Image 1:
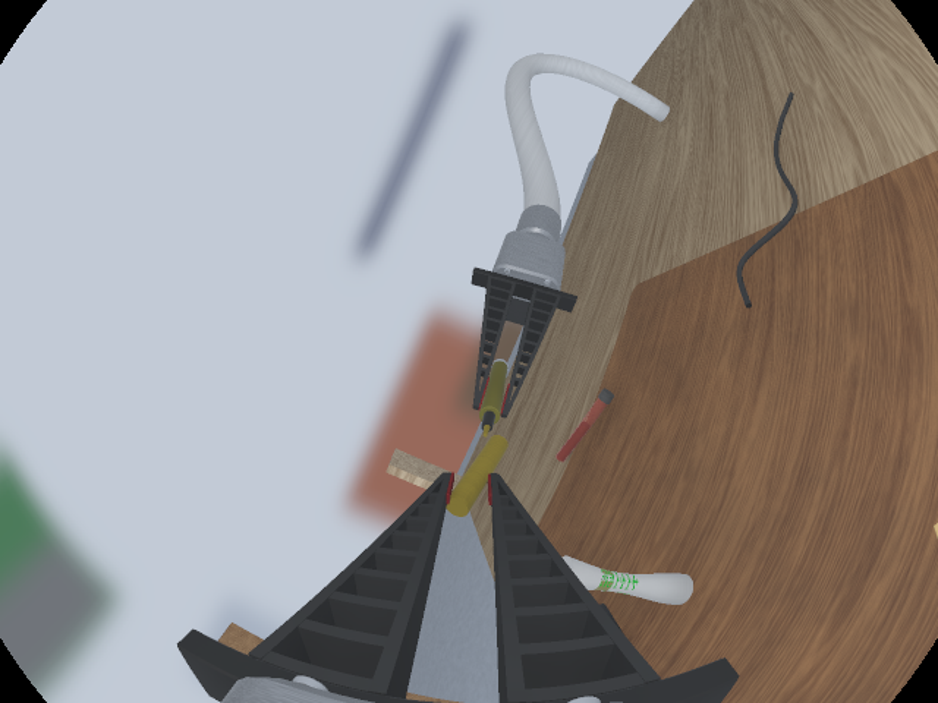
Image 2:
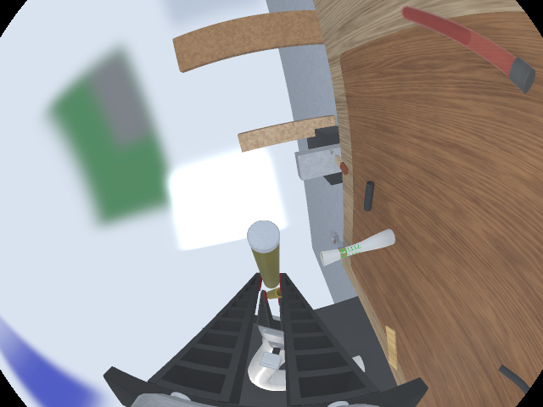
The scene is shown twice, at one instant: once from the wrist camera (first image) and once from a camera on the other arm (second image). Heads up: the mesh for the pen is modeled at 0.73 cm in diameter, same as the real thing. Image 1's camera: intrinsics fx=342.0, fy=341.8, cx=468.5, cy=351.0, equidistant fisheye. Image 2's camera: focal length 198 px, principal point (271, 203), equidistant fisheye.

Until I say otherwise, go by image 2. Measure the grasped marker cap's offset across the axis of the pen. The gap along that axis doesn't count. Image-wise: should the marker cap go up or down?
Up

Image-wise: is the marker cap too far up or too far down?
Too far down

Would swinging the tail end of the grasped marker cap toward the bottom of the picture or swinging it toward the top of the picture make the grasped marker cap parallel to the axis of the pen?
Down

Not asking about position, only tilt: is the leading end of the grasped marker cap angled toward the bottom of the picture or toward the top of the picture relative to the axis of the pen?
Down

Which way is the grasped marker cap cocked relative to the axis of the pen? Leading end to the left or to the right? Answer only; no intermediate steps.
Right

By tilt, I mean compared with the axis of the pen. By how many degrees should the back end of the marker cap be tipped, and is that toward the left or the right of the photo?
13.8°, toward the right.
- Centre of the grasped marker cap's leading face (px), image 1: (498, 443)
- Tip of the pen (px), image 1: (485, 435)
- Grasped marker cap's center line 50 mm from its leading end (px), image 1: (456, 507)
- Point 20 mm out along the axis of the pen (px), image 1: (480, 456)
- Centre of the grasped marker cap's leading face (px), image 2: (280, 292)
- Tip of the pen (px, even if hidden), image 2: (272, 286)
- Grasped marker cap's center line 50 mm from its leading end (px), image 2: (270, 294)
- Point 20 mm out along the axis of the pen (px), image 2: (273, 289)
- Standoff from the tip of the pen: 10.8 mm
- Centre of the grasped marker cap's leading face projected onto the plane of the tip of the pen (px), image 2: (280, 290)
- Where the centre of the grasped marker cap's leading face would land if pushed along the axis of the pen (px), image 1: (500, 432)
